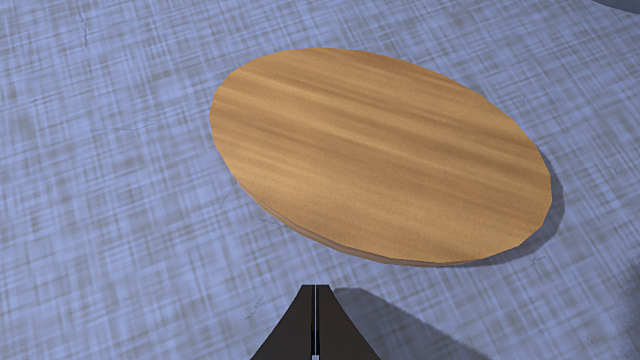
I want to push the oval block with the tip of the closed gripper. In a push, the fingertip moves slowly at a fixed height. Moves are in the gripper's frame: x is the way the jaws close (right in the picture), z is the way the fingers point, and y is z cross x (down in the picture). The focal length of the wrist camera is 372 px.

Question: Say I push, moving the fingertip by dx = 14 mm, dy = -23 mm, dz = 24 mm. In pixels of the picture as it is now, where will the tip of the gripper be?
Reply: (355, 196)

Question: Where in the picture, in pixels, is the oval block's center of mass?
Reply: (372, 153)

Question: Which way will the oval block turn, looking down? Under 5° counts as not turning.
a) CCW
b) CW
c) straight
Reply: c

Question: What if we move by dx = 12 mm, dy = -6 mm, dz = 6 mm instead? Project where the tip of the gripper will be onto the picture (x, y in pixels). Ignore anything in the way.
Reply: (351, 268)

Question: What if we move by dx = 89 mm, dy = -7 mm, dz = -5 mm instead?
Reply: (606, 289)

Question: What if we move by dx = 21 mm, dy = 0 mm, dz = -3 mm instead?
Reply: (381, 303)
